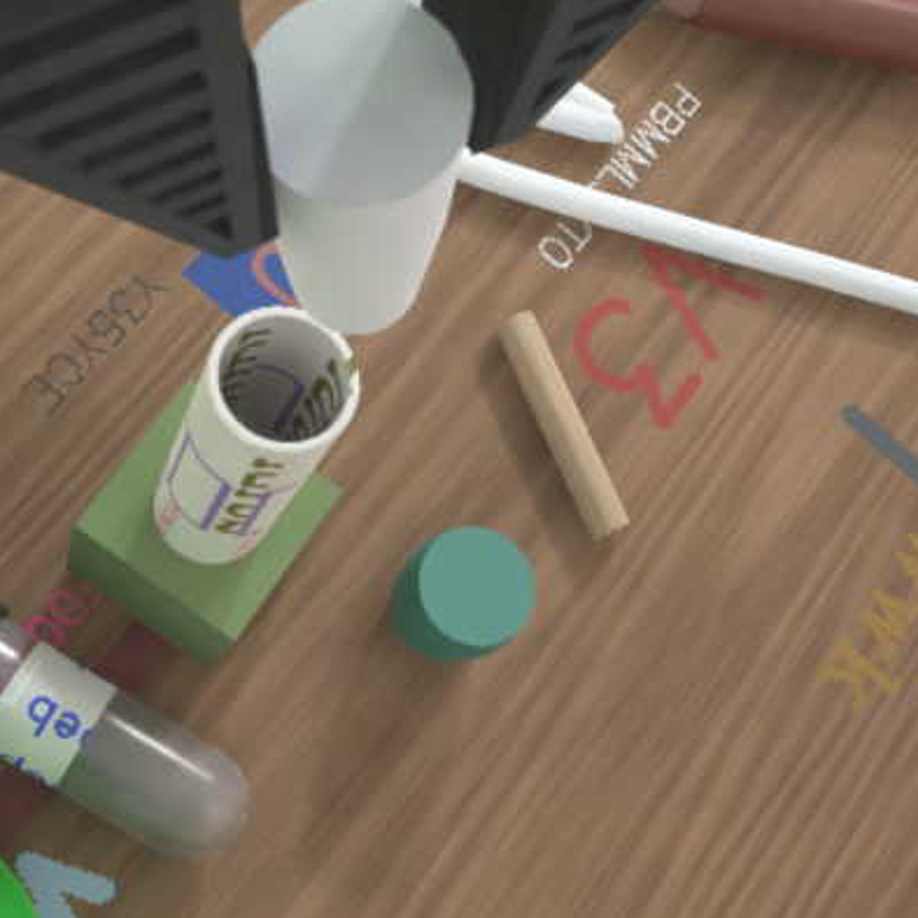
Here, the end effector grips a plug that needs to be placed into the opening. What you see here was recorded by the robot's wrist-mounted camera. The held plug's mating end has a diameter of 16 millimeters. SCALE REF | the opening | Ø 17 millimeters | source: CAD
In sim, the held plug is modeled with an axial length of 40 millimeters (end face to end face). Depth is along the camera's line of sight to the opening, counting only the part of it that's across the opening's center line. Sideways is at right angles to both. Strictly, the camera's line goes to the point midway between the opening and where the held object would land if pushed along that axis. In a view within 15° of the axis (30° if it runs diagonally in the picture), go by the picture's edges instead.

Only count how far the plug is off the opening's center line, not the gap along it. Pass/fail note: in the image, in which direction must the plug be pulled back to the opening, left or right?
Left

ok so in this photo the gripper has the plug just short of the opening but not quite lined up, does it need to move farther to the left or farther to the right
farther to the left

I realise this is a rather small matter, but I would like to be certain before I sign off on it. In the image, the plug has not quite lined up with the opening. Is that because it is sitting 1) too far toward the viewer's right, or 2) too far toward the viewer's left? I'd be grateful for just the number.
1

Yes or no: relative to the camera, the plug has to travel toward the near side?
No

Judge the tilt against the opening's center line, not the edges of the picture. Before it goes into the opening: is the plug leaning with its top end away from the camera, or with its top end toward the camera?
toward

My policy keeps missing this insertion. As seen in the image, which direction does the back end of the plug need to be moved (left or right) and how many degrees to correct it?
Right, 9 degrees

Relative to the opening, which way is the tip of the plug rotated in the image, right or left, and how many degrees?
Right, 9 degrees

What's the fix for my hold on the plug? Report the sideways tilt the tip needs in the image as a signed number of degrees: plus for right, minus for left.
-9°
